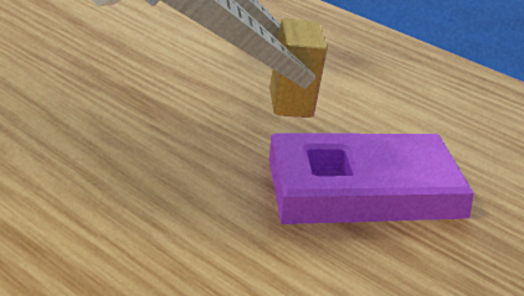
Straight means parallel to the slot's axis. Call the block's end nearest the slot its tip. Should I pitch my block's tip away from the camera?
No.

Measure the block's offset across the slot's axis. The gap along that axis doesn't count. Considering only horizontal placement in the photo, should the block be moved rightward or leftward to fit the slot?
It should be moved rightward.

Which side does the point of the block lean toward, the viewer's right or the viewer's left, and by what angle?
The viewer's left, 4.6°

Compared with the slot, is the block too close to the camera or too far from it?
Too close

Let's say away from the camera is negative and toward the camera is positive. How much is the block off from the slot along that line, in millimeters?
+1.6 mm

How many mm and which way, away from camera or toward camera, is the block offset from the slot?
1.6 mm toward the camera.
